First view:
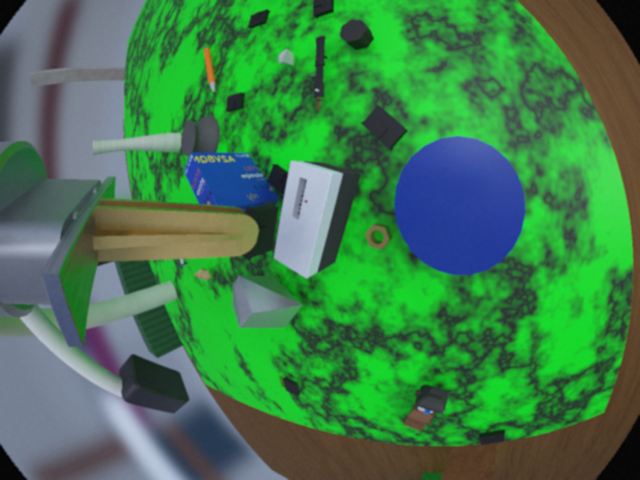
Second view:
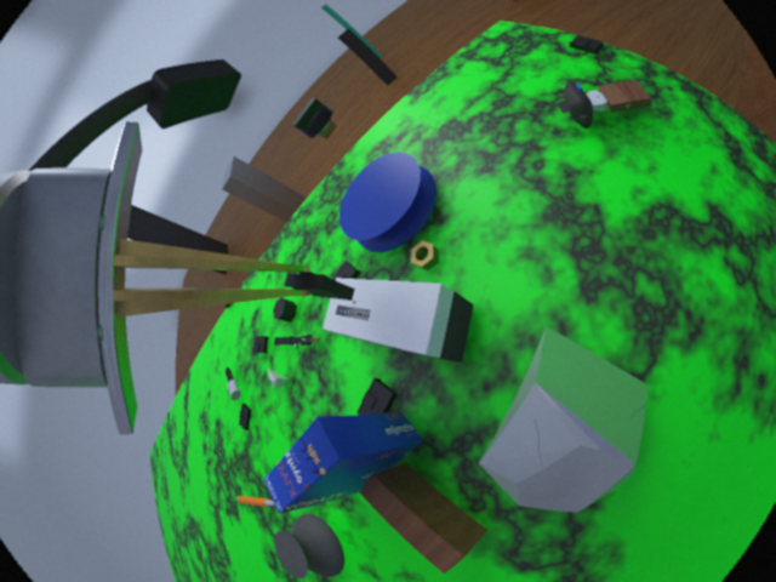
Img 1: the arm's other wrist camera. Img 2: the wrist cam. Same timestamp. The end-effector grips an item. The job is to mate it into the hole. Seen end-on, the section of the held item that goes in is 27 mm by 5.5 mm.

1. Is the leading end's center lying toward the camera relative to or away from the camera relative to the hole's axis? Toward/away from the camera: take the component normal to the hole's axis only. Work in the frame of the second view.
toward

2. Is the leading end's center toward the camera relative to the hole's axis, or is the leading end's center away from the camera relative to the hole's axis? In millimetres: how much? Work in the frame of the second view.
toward, 12.8 mm

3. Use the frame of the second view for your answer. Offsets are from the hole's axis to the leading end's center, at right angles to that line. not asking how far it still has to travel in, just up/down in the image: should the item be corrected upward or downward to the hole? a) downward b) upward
a

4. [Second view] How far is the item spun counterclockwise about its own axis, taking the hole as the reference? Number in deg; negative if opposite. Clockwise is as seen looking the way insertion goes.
0

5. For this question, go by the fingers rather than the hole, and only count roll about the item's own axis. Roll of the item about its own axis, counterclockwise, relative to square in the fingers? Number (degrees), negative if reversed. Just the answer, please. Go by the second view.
-1
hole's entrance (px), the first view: [299, 198]
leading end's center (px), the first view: [272, 227]
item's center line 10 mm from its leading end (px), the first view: [259, 231]
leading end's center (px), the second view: [334, 292]
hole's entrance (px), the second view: [351, 312]
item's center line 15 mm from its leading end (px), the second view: [308, 283]
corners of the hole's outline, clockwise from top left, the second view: [337, 304], [371, 309], [368, 321], [334, 314]
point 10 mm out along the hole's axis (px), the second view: [338, 308]
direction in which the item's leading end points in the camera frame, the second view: [0.63, 0.28, 0.72]
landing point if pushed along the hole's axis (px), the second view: [371, 306]
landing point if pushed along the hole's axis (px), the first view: [300, 220]

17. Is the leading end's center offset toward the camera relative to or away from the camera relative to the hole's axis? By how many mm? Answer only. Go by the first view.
away, 2.4 mm

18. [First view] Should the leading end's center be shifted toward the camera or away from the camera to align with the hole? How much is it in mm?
toward, 2.4 mm
